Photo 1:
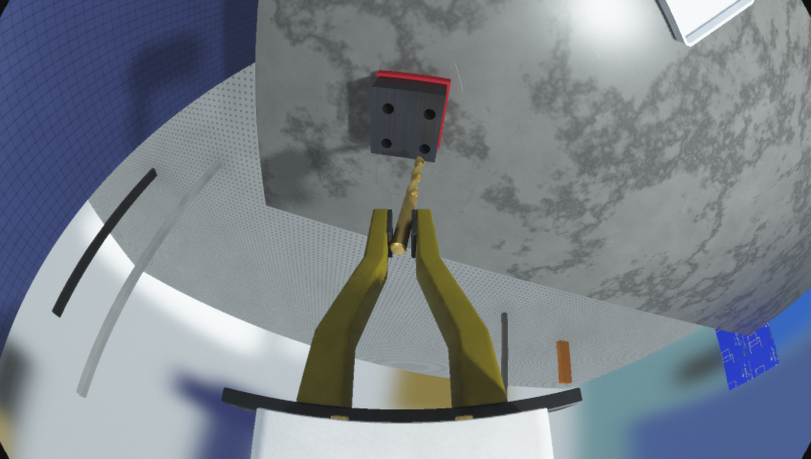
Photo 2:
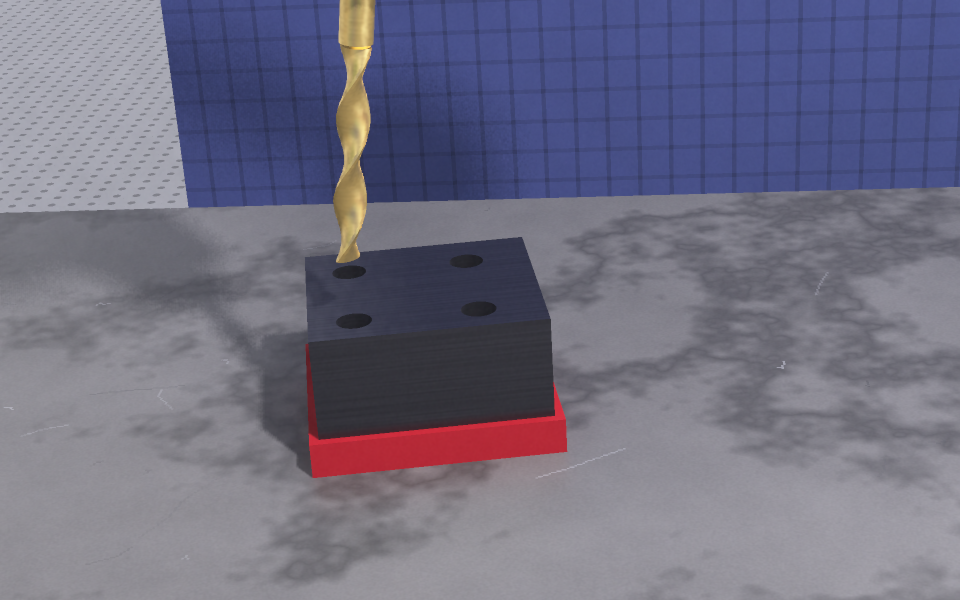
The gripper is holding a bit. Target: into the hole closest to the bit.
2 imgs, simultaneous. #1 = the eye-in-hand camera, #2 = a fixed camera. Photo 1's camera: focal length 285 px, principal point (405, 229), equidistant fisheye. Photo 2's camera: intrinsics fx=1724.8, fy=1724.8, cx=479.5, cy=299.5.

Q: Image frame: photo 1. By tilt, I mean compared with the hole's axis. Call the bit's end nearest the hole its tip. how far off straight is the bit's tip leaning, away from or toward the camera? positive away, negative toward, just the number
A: +7°
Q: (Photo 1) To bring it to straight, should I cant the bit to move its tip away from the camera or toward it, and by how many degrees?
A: Tip toward the camera, 7°
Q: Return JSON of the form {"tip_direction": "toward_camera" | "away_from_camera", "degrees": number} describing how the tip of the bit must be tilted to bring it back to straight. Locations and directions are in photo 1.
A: {"tip_direction": "toward_camera", "degrees": 7}
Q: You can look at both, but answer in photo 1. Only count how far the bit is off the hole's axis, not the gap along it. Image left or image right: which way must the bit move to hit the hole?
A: Image right
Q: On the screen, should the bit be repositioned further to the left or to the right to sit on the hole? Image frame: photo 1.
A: It should be repositioned further to the right.
